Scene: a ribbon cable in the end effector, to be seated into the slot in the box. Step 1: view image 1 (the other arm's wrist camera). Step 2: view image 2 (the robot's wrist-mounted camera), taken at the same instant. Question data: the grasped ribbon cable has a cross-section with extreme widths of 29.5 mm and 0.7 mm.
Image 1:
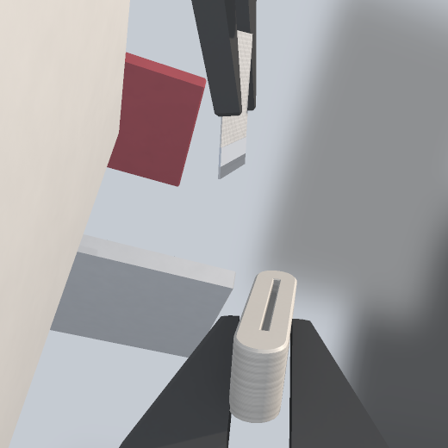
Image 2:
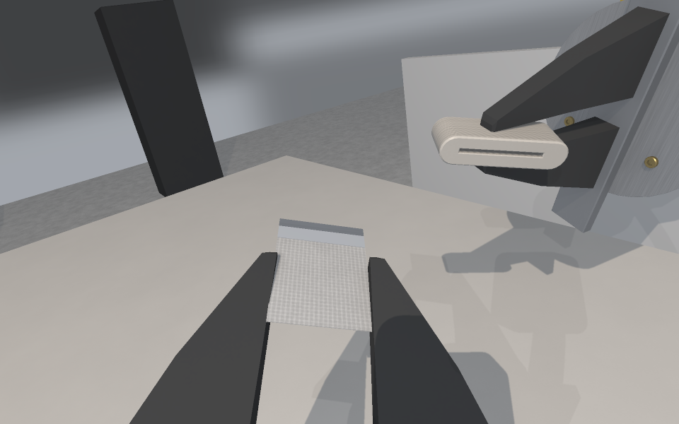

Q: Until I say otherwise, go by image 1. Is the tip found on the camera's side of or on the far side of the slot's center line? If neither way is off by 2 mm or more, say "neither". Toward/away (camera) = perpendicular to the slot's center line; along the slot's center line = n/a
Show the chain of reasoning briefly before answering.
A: Image 1: tip at [232, 170], slot at [271, 301]
Image 2: tip at [321, 224], slot at [501, 153]
Let g be the gap along the axis, d the offset away from image 1's camera, and s the offset to the right in image 1
s ≈ -14.0 mm
In image 1 it looks 43.7 mm out along the axis: 0.91 g + 0.41 d + 0.03 s = 43.7
In image 2 it looks -61.4 mm across the axis (right is positive): -0.82 d + 0.58 s = -61.4
Solving: g = 19.2 mm, d = 65.0 mm
Answer: far side
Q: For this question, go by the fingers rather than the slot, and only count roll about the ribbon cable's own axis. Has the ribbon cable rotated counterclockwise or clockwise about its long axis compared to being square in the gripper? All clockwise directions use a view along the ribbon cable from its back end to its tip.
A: clockwise
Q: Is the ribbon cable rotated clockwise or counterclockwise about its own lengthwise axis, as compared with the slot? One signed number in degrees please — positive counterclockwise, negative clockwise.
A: -7
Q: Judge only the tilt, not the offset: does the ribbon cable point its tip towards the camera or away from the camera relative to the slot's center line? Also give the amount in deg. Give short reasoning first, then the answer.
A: If it were straight, the ribbon cable would be seen about 80° from end-on
It's seen about 78° from end-on
Its back end leans 80 - 78 = 2° towards the camera, so its tip points away from the camera
Answer: away, 2°
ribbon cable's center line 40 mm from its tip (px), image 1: [239, 45]
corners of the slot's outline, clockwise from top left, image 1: [273, 278], [279, 279], [268, 330], [260, 329]
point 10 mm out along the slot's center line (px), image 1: [275, 262]
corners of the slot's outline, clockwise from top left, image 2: [460, 148], [543, 153], [542, 157], [459, 152]
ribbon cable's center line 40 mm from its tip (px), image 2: [321, 314]
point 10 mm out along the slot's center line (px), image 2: [510, 167]
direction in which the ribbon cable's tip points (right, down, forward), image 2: [-0.02, -0.61, 0.79]
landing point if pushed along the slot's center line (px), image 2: [323, 194]
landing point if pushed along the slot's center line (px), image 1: [228, 224]
